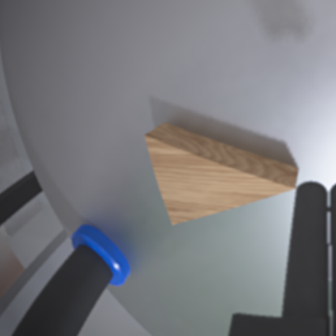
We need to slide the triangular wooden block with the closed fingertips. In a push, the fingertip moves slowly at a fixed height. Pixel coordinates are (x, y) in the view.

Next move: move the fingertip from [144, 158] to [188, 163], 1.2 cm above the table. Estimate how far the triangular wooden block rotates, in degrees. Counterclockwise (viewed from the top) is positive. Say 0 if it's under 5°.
-10
